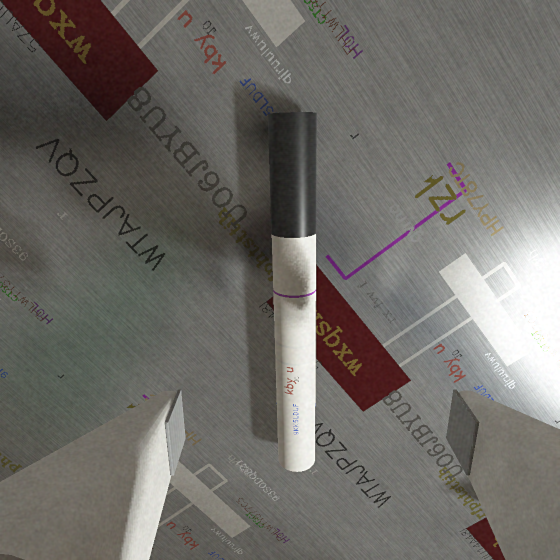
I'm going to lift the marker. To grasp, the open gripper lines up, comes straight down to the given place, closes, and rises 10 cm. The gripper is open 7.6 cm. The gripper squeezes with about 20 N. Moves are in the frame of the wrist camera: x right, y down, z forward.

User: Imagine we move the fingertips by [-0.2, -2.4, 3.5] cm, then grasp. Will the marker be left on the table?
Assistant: Yes

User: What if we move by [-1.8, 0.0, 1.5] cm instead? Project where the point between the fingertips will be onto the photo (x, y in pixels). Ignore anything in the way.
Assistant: [257, 398]

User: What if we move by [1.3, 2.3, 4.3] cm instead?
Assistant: [341, 437]

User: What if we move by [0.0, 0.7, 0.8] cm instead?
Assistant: [314, 429]

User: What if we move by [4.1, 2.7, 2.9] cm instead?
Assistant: [423, 464]

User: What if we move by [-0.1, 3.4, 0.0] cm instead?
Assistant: [312, 533]

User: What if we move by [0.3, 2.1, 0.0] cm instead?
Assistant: [325, 488]

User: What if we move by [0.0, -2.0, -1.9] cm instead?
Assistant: [323, 356]
